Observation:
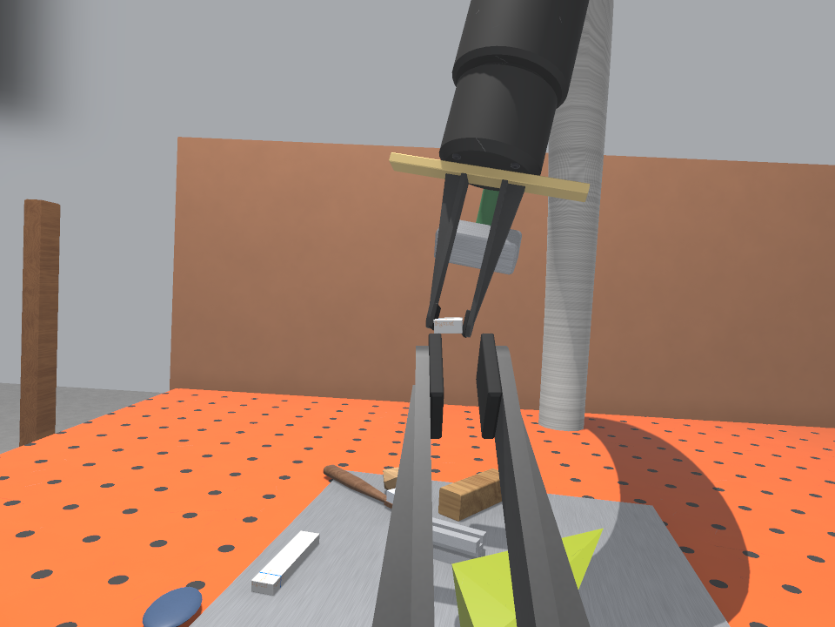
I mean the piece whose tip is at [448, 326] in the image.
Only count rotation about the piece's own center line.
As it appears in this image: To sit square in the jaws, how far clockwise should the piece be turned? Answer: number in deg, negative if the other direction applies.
13
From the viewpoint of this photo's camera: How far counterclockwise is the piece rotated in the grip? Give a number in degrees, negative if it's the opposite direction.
13
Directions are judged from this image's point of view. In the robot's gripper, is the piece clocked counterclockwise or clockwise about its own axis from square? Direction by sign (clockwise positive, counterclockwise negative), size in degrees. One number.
-13
